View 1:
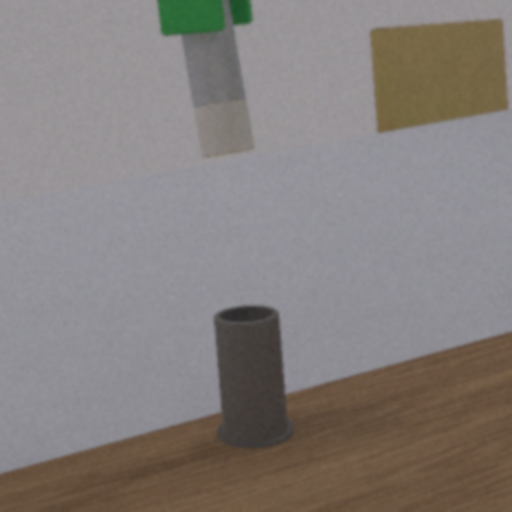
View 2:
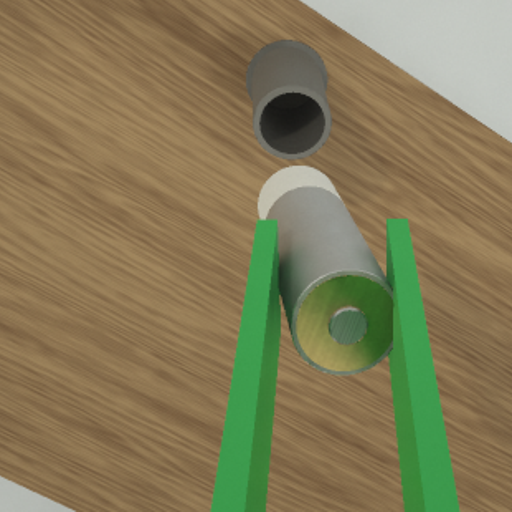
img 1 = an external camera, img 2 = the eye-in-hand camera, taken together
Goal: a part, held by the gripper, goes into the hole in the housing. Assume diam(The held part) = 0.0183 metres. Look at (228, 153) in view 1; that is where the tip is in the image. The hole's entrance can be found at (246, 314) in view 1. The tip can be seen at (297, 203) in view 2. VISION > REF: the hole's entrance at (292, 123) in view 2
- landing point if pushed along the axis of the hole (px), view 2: (287, 119)
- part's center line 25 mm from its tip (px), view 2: (312, 240)
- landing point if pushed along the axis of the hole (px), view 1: (241, 314)
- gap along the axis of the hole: 55.5 mm
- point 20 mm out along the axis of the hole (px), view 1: (241, 256)
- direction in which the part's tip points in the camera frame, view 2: [-0.15, -0.20, 0.97]
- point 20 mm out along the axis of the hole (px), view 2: (295, 150)

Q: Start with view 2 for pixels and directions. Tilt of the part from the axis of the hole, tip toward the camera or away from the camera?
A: away

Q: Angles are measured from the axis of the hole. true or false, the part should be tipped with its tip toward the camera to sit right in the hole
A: true

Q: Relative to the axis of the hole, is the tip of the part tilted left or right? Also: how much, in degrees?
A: 5° left

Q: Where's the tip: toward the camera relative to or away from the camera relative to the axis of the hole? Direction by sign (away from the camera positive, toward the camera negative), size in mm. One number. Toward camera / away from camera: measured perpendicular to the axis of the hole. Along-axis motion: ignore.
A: -1.3

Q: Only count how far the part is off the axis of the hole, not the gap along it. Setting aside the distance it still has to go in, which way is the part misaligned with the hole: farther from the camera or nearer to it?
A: Nearer

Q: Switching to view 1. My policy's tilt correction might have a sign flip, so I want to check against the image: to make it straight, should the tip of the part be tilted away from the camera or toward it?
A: The tip should be tilted away from the camera.

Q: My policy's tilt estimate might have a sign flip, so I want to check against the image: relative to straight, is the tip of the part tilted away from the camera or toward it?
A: The tip is tilted toward the camera.

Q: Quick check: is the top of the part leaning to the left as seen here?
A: Yes.

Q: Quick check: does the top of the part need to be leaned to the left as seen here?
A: No.
